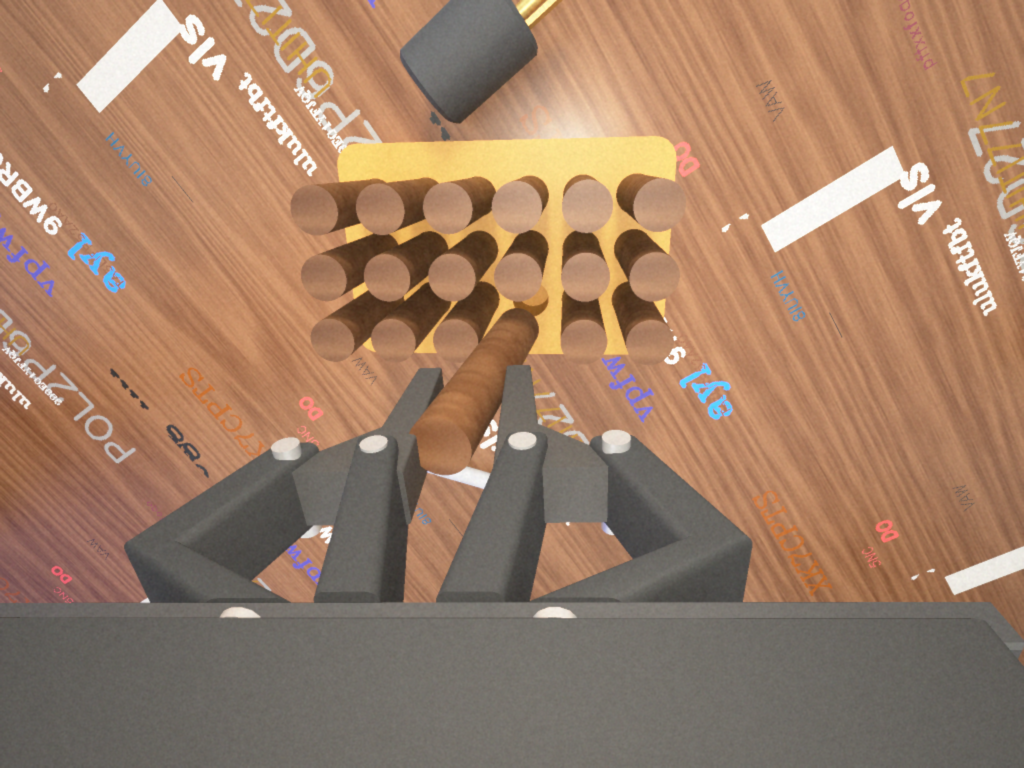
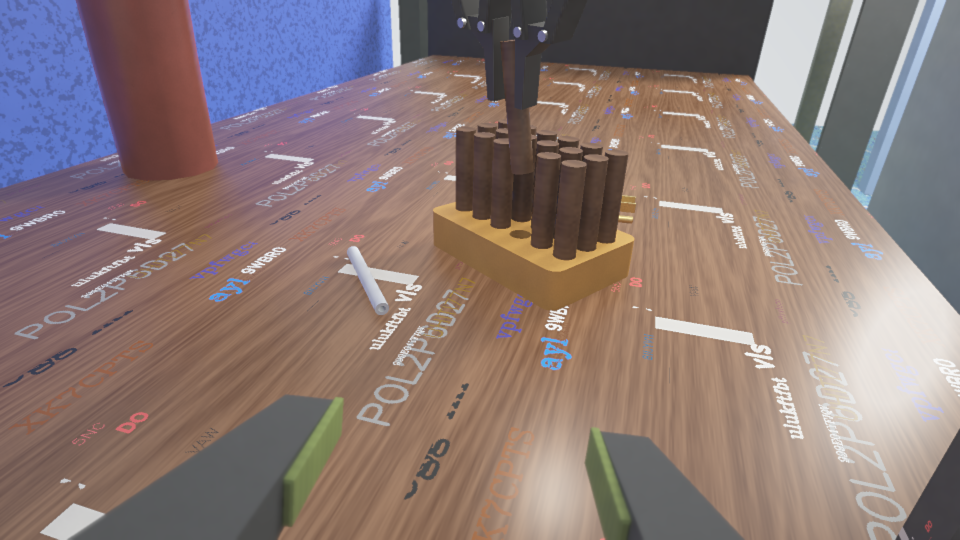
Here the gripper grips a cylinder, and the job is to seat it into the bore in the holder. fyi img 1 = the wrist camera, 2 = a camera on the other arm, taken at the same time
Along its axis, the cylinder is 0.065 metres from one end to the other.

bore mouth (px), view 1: (530, 299)
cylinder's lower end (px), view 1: (518, 328)
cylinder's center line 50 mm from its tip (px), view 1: (464, 408)
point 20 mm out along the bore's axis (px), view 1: (526, 313)
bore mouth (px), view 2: (520, 234)
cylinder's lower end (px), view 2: (522, 171)
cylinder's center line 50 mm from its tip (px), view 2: (514, 73)
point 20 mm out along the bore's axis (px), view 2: (522, 201)
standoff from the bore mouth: 36.5 mm
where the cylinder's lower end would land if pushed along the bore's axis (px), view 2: (518, 233)
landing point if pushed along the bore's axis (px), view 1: (526, 299)
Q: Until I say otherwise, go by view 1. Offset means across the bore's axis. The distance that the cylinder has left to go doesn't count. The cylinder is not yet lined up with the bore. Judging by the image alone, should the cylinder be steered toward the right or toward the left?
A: Toward the right
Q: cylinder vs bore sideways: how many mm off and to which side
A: 1.3 mm, left
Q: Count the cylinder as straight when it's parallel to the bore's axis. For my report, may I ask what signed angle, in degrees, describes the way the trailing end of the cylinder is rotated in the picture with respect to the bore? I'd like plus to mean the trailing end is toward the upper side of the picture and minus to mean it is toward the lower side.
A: -3.4°
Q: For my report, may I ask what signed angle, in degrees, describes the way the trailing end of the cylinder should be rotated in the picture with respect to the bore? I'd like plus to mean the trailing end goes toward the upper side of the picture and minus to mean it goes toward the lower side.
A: +3.4°
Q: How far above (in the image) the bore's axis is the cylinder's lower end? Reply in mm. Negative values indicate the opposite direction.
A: -0.1
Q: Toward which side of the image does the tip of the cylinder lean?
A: Right
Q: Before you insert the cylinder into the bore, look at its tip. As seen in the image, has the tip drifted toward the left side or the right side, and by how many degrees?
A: The right side, 7.8 degrees
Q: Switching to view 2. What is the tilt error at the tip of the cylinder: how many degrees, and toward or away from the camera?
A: 3.2° toward the camera
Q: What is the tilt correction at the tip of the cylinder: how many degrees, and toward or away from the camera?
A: 3.2° away from the camera
